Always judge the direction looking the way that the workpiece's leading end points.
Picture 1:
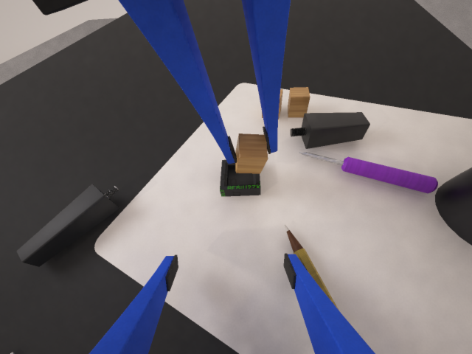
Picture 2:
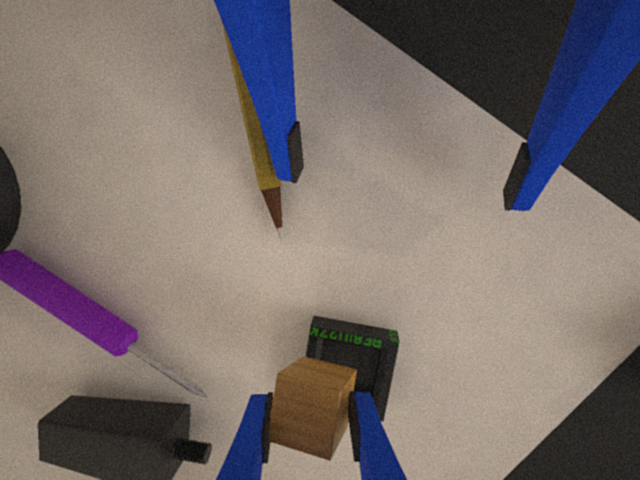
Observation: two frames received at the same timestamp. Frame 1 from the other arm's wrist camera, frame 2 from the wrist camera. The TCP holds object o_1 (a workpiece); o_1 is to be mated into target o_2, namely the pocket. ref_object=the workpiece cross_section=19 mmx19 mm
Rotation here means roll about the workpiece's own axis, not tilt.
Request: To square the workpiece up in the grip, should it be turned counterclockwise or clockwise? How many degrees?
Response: Counterclockwise, 10 degrees
